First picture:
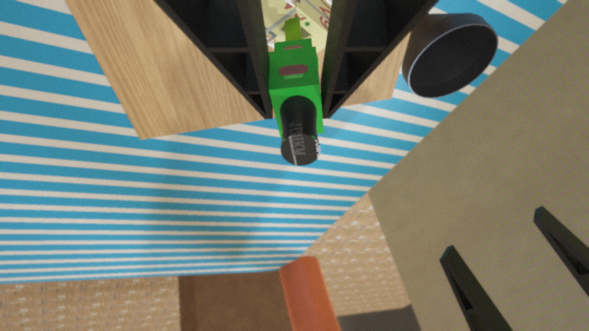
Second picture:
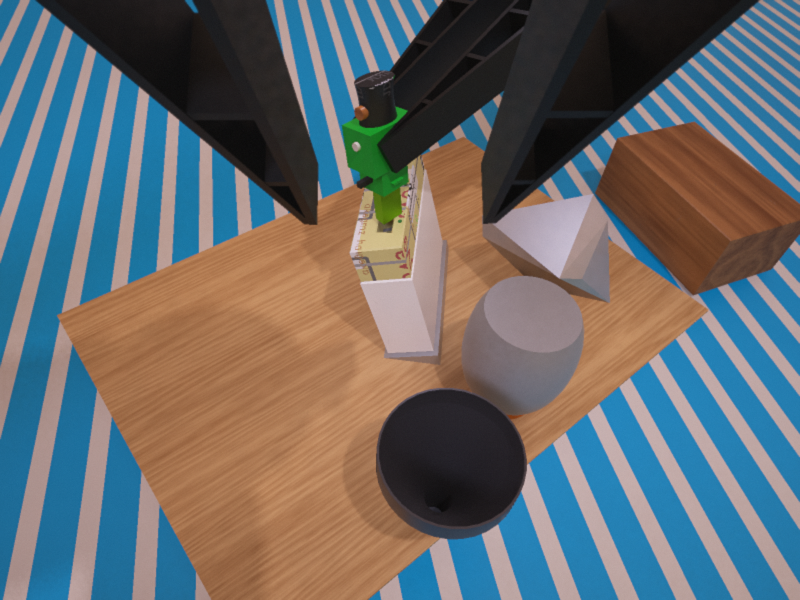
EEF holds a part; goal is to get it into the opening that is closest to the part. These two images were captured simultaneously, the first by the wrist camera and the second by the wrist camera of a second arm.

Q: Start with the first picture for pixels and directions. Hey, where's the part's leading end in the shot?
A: (293, 29)
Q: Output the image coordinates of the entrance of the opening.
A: (295, 32)
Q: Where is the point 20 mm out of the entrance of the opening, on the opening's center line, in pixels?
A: (296, 70)
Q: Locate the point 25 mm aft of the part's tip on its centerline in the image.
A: (295, 70)
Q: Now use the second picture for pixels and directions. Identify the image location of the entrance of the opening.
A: (385, 223)
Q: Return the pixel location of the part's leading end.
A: (388, 216)
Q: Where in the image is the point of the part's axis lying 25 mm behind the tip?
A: (383, 167)
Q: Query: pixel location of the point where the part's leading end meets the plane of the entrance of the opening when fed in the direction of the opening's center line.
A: (388, 218)
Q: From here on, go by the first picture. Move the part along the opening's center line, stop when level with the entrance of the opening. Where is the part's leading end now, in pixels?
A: (293, 27)
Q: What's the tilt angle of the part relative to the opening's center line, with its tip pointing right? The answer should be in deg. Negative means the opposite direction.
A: -1
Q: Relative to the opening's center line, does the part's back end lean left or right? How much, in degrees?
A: 1 degree right
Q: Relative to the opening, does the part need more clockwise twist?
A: No.
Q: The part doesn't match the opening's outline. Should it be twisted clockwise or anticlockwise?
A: anticlockwise
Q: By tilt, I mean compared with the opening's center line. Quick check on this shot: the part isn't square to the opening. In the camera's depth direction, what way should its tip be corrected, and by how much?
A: Toward the camera, 10°
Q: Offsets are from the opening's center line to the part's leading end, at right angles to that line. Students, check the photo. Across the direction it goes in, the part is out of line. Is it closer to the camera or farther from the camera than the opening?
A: Closer
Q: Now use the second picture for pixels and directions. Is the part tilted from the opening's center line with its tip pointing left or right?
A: left
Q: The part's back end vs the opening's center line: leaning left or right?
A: right
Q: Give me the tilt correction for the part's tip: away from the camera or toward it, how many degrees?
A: Away from the camera, 4°
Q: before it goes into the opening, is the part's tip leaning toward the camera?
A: yes
